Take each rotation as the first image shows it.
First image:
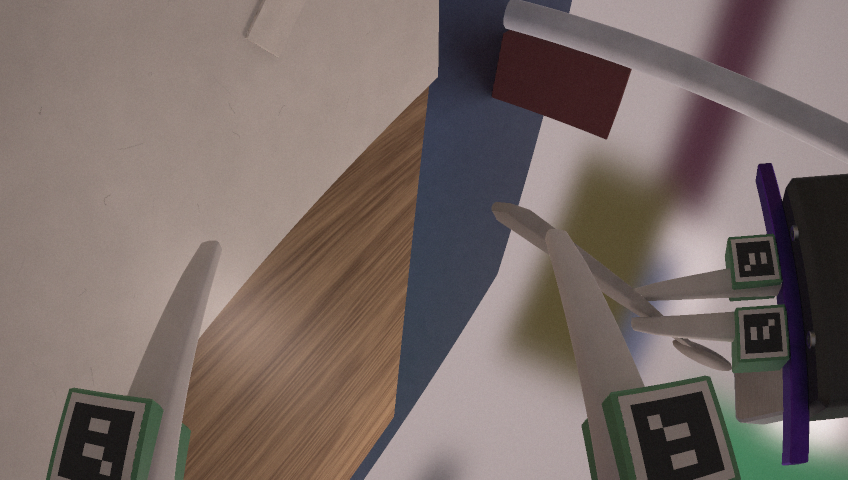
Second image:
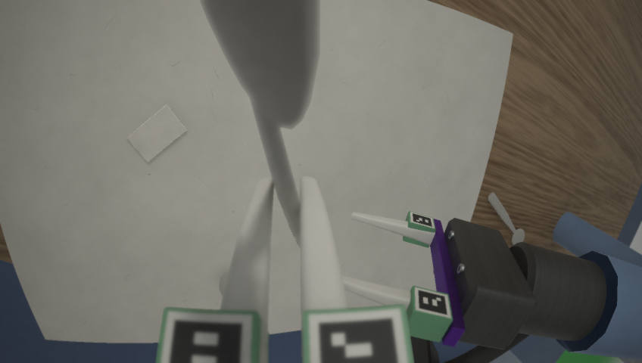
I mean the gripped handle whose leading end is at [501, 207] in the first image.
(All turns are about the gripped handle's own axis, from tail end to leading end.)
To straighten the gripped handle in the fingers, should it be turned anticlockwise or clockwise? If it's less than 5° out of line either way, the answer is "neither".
Anticlockwise
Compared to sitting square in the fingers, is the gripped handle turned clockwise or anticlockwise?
Clockwise
